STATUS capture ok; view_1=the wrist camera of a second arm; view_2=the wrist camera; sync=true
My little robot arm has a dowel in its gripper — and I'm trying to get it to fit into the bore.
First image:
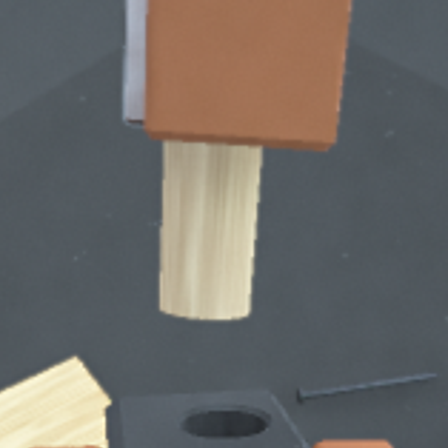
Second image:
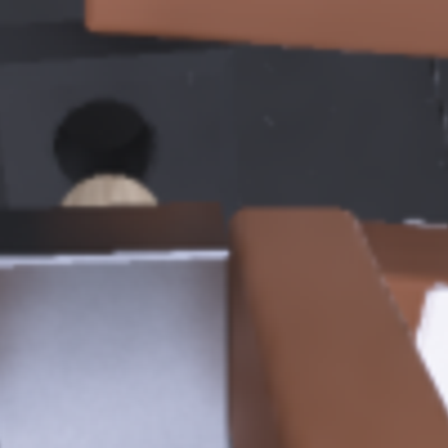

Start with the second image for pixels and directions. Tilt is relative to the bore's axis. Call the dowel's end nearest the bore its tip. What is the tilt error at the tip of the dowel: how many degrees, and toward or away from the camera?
4° away from the camera
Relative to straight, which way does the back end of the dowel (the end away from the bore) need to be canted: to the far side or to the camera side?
Far side
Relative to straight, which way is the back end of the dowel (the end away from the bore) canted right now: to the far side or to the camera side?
Camera side
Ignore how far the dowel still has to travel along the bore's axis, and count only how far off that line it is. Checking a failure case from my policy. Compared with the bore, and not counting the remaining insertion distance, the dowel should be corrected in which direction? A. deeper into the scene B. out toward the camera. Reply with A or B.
B
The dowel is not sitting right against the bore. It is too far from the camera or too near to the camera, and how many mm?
Too far from the camera, by 2.7 mm.
